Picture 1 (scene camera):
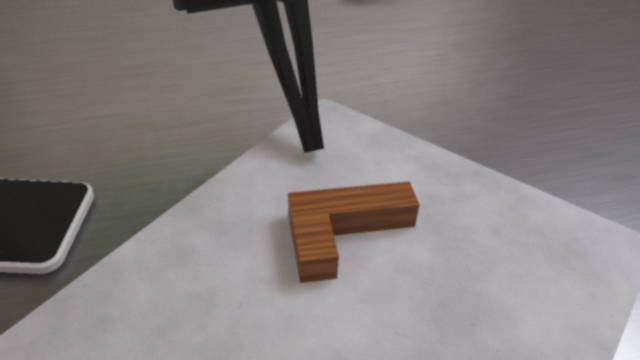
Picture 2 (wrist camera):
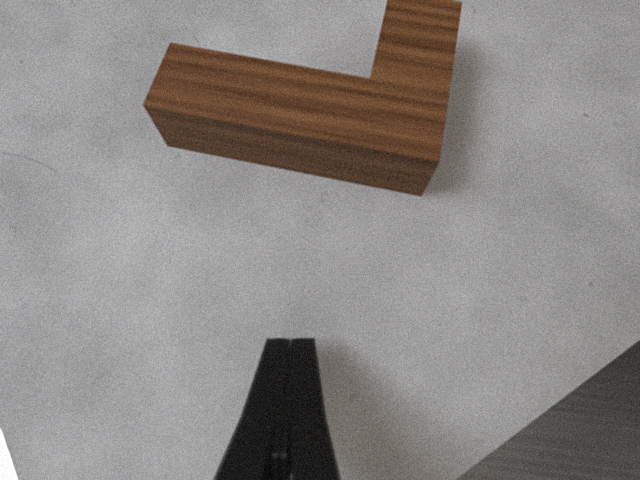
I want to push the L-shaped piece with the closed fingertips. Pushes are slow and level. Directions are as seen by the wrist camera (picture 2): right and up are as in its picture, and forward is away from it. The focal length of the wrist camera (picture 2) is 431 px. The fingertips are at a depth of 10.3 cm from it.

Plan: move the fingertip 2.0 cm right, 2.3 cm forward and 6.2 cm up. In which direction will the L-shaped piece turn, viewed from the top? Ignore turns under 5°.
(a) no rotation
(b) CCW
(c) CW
b
